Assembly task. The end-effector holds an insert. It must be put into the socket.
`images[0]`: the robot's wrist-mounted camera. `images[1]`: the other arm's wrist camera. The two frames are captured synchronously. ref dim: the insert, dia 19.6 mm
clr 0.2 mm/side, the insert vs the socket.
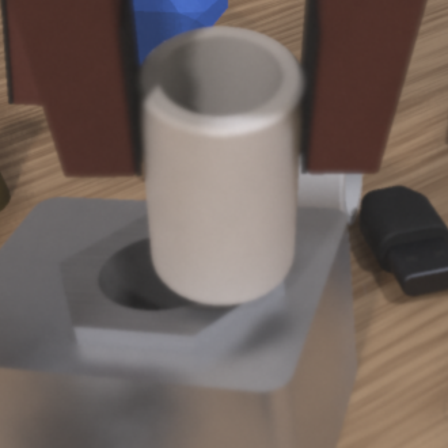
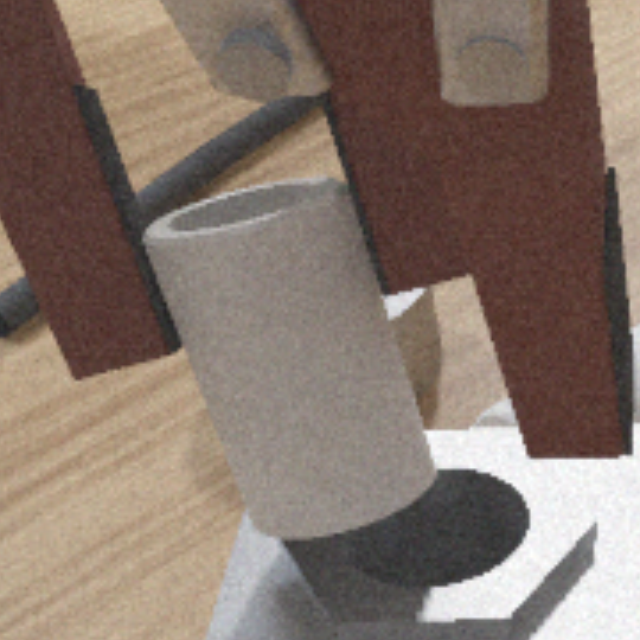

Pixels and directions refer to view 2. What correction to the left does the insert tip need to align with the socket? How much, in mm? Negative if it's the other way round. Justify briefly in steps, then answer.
Tip at (345, 494), socket at (436, 524)
Gap along the axis ≈ 4.2 mm
Pushed straight in, it lands at (352, 524)
Its miss has a component of 82.2 px to the left
Scale that way ≈ 9.63 px/mm
Offset = 82.2 / 9.63 = 8.5 mm
Answer: -8.5
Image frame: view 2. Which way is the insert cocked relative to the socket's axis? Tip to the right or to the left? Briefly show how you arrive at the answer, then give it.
Tip at (345, 494)
30 mm back along its center line: (247, 213)
If it were straight, that would be at (287, 237)
The difference has a component of 38.2 px to the left
At about 11.16 px/mm, that's 38.2 / 11.16 = 3.4 mm
Its top leans asin(3.4 / 30) = 7° that way, so its tip points to the right
Answer: Right
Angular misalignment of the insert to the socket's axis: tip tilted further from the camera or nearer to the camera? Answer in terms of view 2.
Nearer
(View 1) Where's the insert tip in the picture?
(222, 249)
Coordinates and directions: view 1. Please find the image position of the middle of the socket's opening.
(167, 269)
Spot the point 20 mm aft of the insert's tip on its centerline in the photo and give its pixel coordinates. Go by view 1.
(221, 142)
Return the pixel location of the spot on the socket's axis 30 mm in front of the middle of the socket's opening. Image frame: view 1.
(133, 74)
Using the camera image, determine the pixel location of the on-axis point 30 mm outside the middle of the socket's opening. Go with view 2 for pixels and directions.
(392, 278)
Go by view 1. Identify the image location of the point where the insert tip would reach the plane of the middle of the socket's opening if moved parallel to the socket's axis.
(226, 275)
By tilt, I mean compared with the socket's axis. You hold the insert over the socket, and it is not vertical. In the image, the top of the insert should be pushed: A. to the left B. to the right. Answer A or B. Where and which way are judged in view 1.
A
